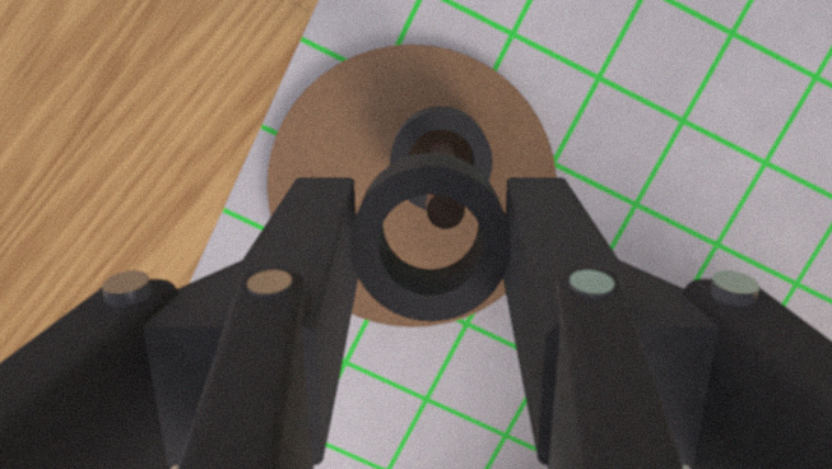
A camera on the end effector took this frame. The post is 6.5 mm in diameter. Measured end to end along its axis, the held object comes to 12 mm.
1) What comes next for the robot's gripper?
It's lined up and straight, so push it straight on.
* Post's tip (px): [445, 210]
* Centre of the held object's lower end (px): [430, 223]
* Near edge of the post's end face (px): [444, 191]
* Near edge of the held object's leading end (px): [427, 152]
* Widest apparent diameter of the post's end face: 39 px
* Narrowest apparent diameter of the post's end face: 37 px
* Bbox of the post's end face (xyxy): [426, 191, 465, 229]
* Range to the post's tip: 11.5 cm
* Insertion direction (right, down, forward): [0.00, -0.17, 0.98]
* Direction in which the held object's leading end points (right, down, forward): [0.00, -0.17, 0.98]
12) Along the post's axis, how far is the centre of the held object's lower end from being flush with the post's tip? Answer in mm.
Can't tell exactly when looking along the axis: roughly 0 to 5 mm. A side view would help.
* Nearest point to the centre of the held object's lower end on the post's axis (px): [446, 215]
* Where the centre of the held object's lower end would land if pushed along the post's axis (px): [430, 218]
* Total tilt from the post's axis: 0°
